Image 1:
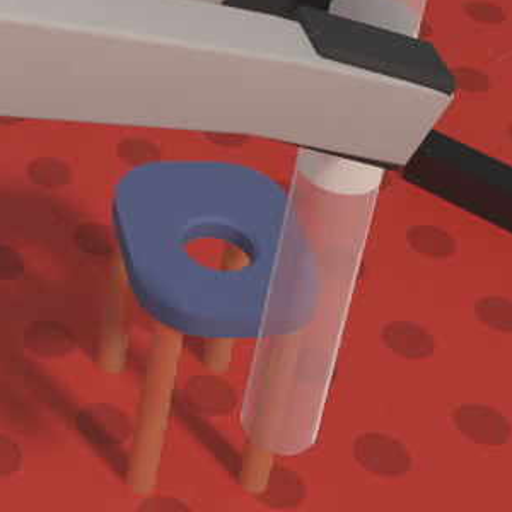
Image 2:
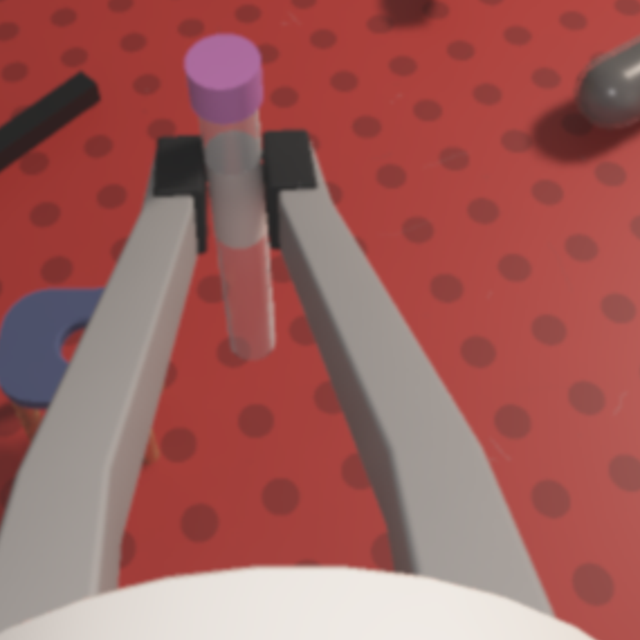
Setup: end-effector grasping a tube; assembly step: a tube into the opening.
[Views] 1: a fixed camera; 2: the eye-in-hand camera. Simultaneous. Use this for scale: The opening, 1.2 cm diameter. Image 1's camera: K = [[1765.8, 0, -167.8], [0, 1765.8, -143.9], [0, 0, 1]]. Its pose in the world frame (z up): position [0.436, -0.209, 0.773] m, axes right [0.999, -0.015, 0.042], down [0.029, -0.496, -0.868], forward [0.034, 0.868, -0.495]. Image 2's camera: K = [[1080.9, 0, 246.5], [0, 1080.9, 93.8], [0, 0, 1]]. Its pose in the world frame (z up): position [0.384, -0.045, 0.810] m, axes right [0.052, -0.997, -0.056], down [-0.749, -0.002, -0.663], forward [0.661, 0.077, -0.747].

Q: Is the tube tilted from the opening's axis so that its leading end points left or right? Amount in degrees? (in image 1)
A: 0 degrees

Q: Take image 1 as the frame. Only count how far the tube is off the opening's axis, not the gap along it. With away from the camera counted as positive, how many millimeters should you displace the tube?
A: 39.8 mm

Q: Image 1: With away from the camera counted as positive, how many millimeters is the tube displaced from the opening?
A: -39.8 mm
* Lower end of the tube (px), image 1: (277, 428)
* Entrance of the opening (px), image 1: (219, 242)
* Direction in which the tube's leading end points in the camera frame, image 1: [-0.04, 0.87, 0.50]
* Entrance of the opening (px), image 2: (82, 341)
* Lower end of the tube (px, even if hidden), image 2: (252, 341)
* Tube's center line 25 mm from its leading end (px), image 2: (246, 287)
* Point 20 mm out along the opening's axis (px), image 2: (67, 299)
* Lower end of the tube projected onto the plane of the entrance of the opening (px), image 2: (253, 346)
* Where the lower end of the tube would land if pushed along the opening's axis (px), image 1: (274, 439)

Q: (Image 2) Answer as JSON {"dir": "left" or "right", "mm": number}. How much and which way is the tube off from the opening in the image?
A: {"dir": "right", "mm": 40.3}

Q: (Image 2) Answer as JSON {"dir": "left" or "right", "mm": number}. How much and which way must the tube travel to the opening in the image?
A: {"dir": "left", "mm": 40.3}
